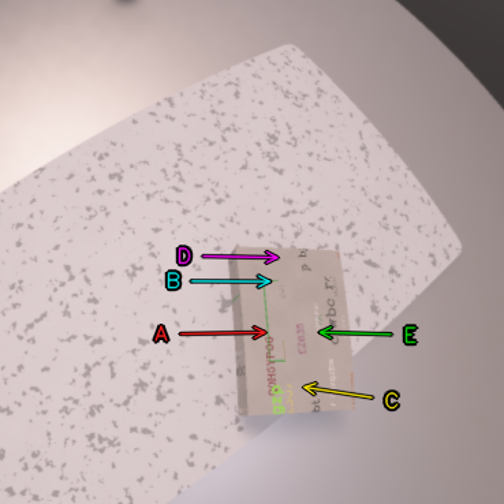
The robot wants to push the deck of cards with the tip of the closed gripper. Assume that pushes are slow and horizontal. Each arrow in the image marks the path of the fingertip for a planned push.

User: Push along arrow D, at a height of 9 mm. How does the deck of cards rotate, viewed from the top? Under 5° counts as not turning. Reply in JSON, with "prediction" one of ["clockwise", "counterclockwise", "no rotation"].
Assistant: {"prediction": "clockwise"}
